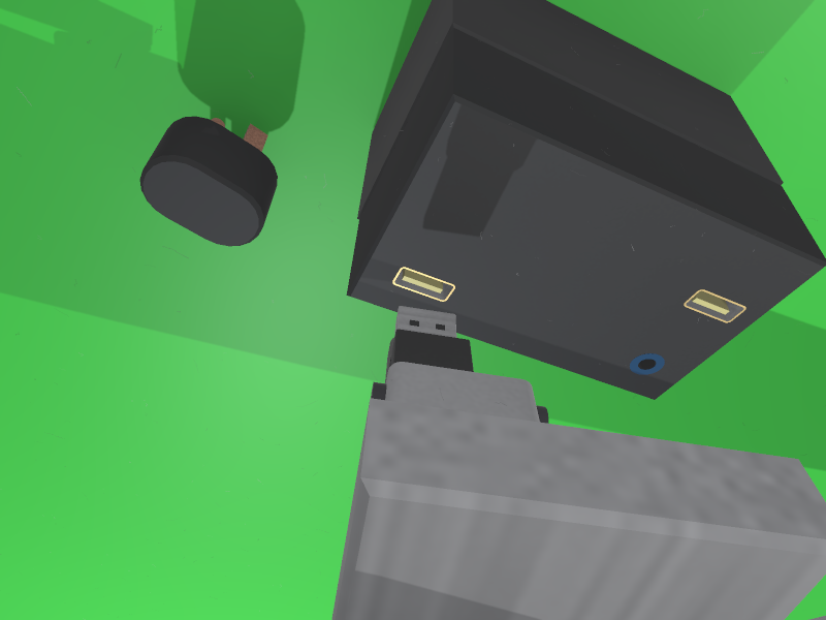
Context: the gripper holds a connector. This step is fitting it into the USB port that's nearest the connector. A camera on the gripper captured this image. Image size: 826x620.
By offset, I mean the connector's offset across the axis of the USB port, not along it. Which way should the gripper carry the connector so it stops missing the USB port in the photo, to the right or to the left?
It should carry it to the left.

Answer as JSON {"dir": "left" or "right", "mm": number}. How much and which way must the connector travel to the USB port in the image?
{"dir": "left", "mm": 0.7}

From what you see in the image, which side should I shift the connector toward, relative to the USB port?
The left

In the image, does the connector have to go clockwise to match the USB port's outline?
Yes.

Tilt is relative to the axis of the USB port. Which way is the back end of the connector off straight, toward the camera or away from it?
Toward the camera, by 12°.

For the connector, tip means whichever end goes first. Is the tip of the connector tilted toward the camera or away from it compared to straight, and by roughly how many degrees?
Away from the camera, 12°

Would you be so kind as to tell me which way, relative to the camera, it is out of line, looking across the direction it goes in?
Toward the camera
